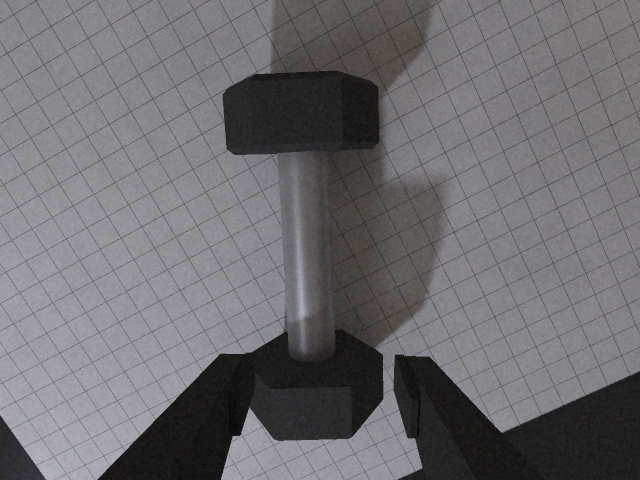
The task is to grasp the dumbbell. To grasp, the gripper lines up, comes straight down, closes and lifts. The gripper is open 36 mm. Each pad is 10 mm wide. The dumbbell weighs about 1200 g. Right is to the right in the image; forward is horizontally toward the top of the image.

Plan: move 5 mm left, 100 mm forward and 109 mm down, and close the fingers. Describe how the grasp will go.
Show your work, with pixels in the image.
Open fingertips: [276, 56] and [354, 56]
Their height above the table: 27 mm
Way in: clear.
Between the pads: nothing. They close 7 mm to the side of it.
Answer: The fingers miss it, and close on air.
